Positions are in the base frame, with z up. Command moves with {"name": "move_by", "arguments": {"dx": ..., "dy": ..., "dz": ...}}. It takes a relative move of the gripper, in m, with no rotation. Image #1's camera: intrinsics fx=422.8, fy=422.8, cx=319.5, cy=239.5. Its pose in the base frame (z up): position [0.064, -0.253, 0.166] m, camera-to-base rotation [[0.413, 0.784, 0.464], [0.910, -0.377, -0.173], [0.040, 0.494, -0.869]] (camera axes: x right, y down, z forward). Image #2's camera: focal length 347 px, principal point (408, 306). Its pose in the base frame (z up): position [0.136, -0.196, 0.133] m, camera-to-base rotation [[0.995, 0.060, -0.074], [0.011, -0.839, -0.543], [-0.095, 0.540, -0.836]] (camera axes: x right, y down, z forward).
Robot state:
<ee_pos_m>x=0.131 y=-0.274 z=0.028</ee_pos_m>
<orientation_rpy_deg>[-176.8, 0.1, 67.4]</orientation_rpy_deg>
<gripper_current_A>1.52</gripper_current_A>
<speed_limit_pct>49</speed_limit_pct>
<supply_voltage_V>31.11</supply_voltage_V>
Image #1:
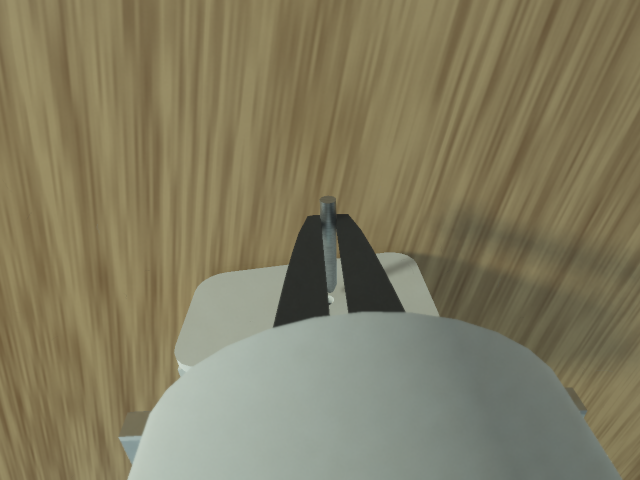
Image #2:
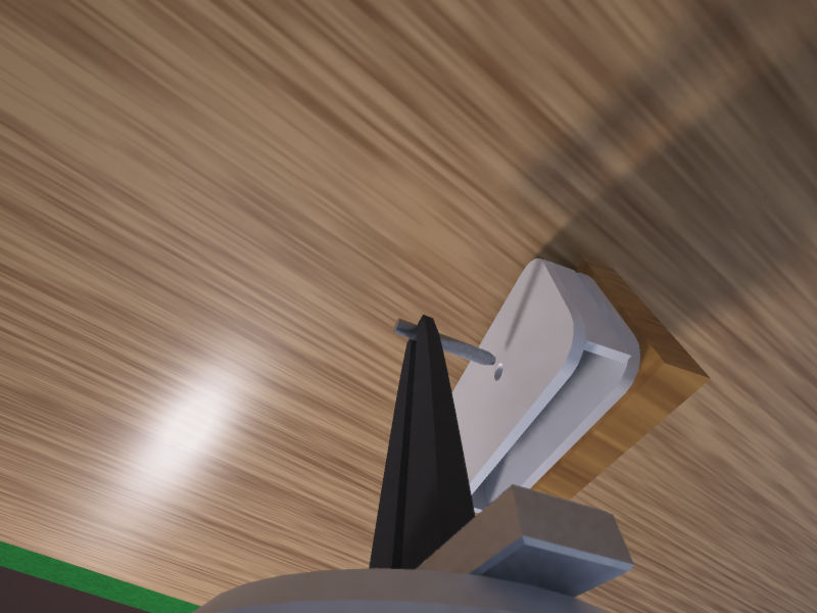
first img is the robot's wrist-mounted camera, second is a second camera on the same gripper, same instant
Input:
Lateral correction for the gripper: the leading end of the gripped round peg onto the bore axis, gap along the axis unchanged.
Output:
{"name": "move_by", "arguments": {"dx": -0.001, "dy": -0.002, "dz": 0.003}}
